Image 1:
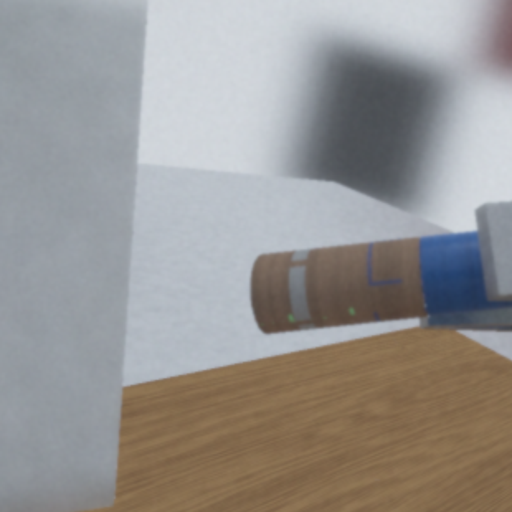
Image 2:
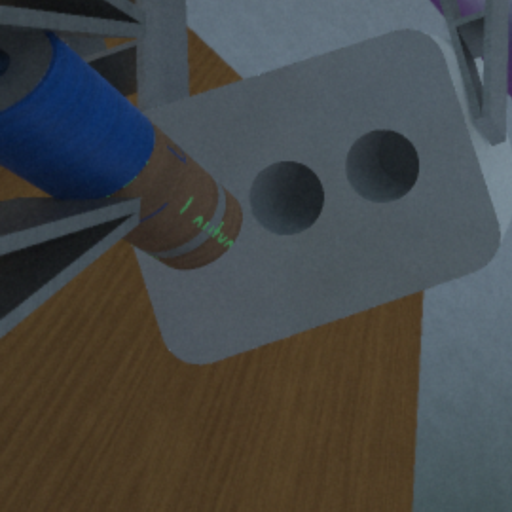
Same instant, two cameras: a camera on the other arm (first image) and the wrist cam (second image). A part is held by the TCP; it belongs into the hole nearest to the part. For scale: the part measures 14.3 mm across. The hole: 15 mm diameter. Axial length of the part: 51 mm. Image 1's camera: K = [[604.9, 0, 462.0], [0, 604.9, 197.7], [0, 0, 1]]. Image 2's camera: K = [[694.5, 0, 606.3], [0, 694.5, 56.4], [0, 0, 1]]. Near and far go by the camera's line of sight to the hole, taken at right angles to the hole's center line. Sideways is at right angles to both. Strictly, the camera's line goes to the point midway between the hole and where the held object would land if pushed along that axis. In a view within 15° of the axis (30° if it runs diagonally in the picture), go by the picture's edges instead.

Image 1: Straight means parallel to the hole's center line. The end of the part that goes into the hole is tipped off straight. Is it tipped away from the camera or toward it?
away
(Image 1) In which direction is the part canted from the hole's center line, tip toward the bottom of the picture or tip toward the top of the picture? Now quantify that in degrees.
Down, 6°
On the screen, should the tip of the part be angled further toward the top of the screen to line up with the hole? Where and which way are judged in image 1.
Yes
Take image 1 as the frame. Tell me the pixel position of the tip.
x=263, y=293
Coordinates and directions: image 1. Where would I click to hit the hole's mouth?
x=126, y=260
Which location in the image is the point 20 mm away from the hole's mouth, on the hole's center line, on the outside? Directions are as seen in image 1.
x=254, y=261
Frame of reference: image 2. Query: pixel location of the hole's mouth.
x=286, y=198
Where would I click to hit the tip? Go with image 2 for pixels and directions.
x=199, y=228
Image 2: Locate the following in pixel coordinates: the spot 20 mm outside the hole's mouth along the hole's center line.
x=238, y=217
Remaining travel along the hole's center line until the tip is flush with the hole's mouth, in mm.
22 mm
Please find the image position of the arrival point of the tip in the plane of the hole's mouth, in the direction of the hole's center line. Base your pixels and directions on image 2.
x=257, y=205
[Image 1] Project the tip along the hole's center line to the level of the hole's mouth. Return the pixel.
x=123, y=296
